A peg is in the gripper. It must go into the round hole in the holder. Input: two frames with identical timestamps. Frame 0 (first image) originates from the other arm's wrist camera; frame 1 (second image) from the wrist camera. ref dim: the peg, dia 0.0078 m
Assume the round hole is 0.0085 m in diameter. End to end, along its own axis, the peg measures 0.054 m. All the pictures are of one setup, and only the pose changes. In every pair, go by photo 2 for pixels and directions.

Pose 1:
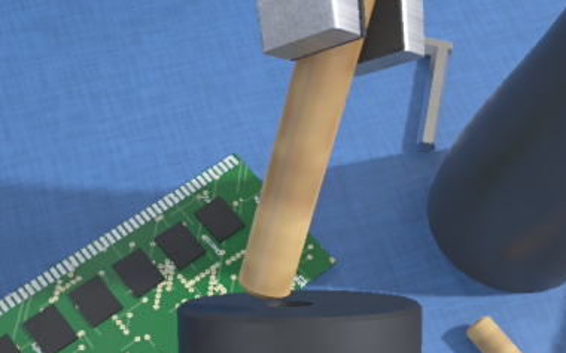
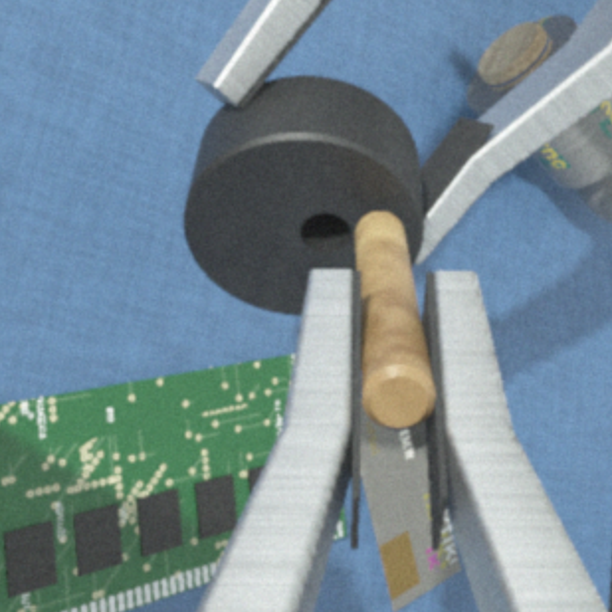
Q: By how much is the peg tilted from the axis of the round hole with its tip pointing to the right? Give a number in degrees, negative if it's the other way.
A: -1
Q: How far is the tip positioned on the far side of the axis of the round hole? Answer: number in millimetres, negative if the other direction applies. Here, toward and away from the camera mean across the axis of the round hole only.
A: -2.8
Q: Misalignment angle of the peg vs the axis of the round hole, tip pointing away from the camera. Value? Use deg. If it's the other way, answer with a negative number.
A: 21
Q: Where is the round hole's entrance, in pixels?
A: (325, 233)
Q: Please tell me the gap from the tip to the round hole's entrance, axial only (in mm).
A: 3.0 mm

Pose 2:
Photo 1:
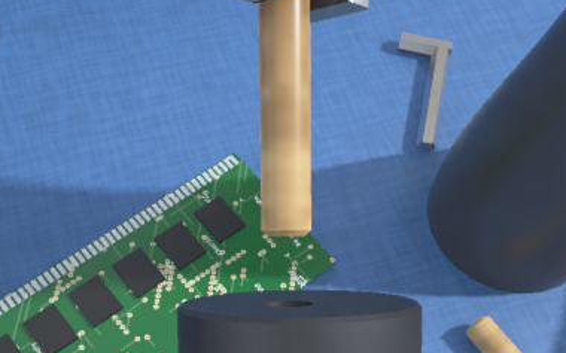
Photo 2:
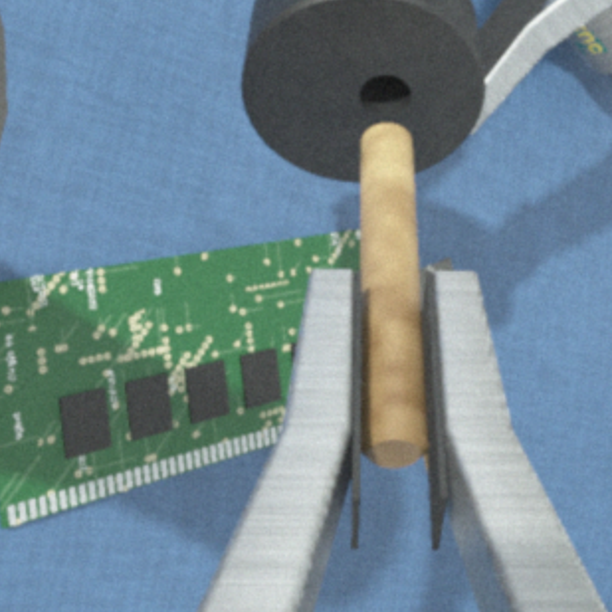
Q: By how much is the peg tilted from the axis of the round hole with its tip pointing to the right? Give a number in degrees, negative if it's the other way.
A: 0
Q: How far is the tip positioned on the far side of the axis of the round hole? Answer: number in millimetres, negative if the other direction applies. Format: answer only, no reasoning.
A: 0.0
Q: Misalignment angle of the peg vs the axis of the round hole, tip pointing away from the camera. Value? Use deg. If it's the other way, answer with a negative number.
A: 0
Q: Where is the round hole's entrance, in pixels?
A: (385, 95)
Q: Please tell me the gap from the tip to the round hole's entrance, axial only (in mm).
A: 10.8 mm

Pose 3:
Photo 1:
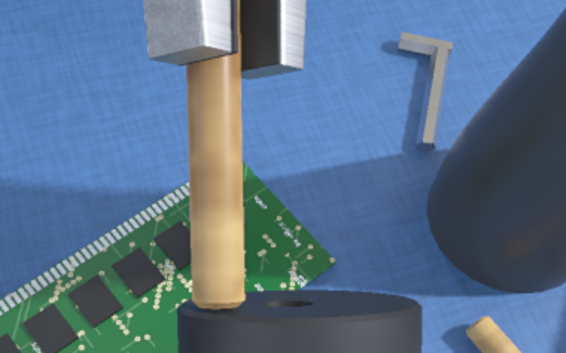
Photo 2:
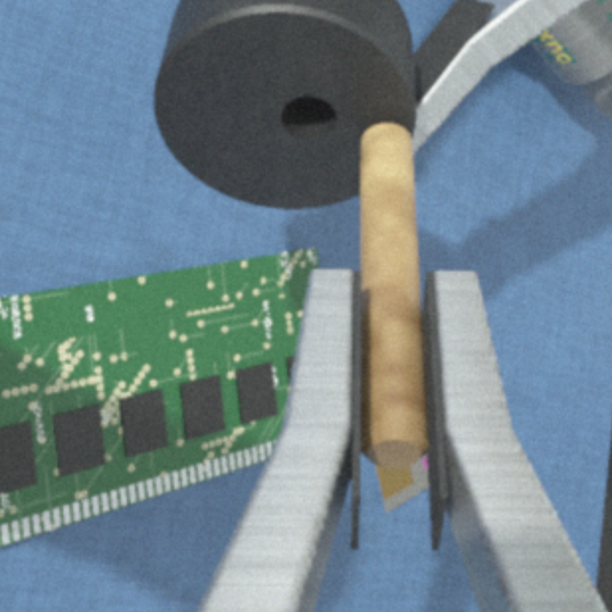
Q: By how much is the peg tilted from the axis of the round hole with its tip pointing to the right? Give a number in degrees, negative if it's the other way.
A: 0
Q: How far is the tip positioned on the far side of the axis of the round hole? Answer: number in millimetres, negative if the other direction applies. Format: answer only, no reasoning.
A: 3.3
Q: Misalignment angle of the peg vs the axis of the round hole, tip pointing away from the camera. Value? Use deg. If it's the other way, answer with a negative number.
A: 0
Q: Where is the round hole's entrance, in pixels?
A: (309, 118)
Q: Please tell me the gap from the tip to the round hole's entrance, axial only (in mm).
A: 0.6 mm

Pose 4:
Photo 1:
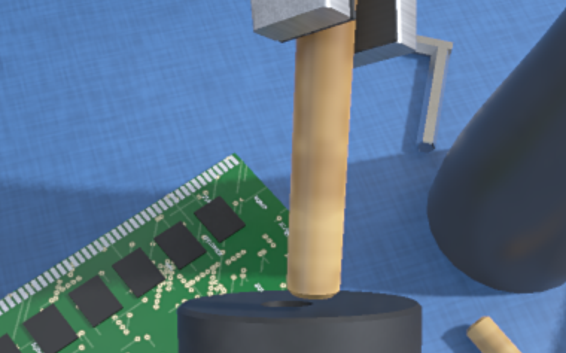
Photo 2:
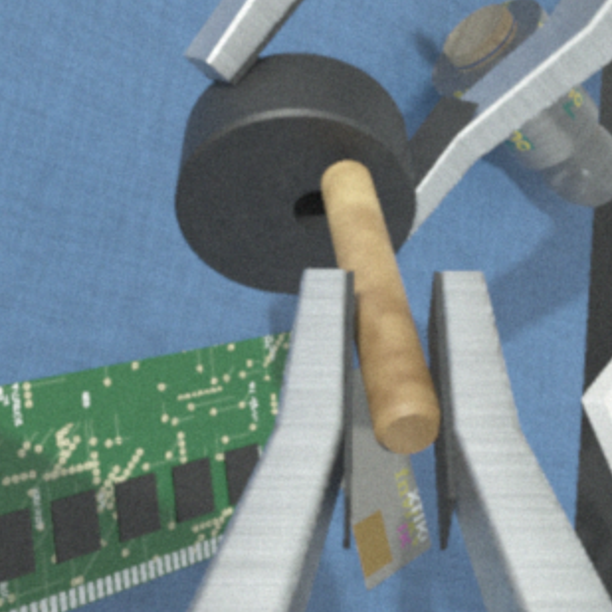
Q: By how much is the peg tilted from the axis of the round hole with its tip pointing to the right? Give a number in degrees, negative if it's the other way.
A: -5
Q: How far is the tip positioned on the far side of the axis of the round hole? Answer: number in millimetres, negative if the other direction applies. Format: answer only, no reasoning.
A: -8.0
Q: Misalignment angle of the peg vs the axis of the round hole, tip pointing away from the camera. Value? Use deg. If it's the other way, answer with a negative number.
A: 7
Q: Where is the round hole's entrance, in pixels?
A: (318, 210)
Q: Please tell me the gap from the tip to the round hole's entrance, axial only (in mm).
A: 2.4 mm
